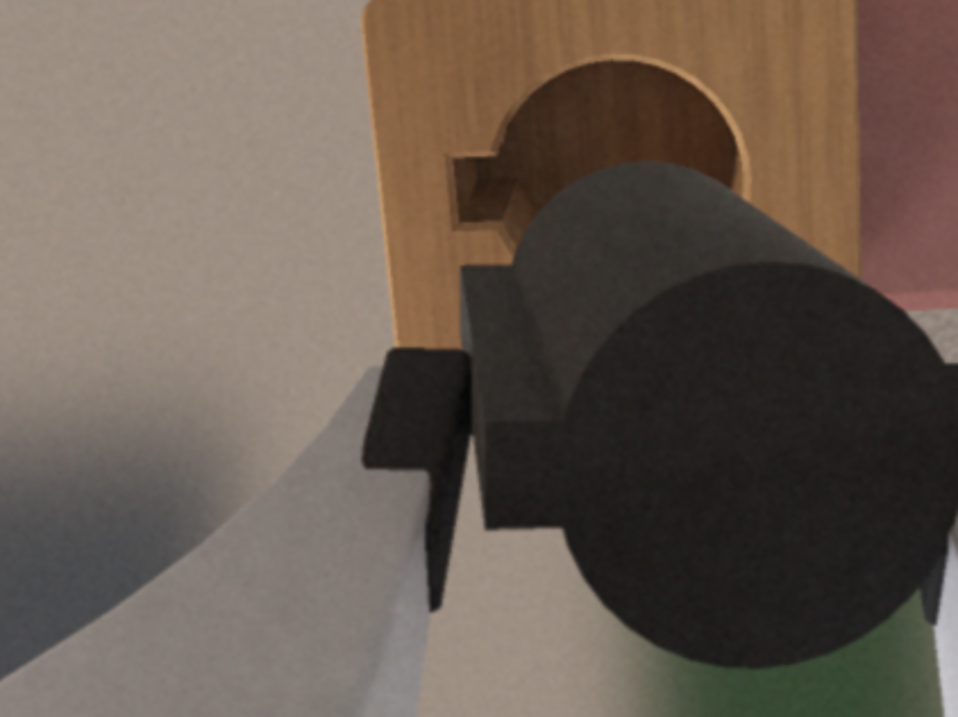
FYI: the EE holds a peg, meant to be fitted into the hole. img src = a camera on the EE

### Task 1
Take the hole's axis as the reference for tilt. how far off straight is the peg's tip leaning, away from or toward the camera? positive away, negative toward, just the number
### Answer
+8.6°

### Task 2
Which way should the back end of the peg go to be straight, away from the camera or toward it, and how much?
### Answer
Away from the camera, 8.6 degrees.

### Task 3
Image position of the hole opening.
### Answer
(619, 184)

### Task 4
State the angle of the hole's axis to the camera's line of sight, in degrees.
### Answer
15.2 degrees

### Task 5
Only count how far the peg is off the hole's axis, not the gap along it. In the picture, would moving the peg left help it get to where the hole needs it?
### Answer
Yes

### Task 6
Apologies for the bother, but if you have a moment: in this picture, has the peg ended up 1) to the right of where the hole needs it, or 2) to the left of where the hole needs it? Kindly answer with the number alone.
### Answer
1

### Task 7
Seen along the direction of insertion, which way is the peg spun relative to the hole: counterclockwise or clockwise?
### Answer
It's spun clockwise.

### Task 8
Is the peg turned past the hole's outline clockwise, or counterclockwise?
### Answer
clockwise

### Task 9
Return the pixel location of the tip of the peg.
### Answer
(645, 299)

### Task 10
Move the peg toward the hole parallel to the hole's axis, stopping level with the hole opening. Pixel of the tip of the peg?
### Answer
(648, 229)

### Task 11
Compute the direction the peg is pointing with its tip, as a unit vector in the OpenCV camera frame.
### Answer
[-0.16, -0.16, 0.97]

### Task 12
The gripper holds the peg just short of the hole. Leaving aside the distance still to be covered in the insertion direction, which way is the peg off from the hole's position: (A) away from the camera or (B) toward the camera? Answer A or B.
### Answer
A

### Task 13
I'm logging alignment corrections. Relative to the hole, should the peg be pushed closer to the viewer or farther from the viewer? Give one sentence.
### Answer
It should be pushed closer to the viewer.

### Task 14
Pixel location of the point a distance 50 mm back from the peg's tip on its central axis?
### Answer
(758, 460)

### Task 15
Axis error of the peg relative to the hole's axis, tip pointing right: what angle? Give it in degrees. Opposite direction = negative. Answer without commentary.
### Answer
-7.9

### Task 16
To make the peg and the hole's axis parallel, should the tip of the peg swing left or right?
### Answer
right

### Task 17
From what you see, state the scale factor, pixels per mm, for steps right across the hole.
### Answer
10.0

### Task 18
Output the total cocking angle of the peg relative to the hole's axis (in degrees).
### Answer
11.7 degrees
